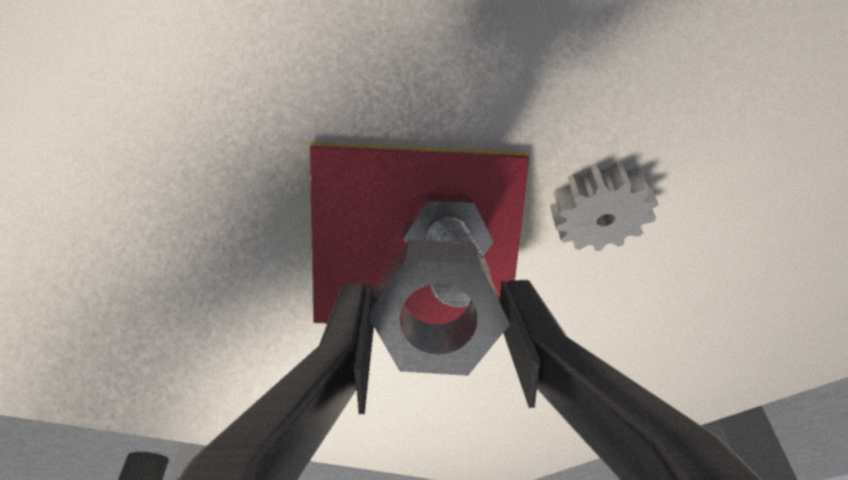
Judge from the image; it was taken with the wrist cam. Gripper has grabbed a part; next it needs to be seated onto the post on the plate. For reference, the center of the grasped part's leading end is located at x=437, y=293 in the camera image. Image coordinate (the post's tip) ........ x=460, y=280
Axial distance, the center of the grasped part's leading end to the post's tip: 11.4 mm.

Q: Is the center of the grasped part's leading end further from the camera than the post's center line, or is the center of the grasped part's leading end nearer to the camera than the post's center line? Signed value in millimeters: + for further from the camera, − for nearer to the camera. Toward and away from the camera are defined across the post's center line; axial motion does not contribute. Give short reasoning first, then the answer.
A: Leading end at x=437, y=293, post at x=460, y=280
Gap along the axis ≈ 11.4 mm
Pushed straight on, it lands at x=434, y=278
Its miss has a component of 7.0 px nearer to the camera
Scale that way ≈ 2.92 px/mm
Offset = 7.0 / 2.92 = 2.4 mm
=> -2.4
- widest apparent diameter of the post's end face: 57 px
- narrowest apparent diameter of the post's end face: 52 px
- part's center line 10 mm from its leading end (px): x=438, y=308
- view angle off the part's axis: 24°
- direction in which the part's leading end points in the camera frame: [0.00, -0.30, 0.95]
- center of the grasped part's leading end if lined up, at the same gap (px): x=465, y=294
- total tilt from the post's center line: 2°
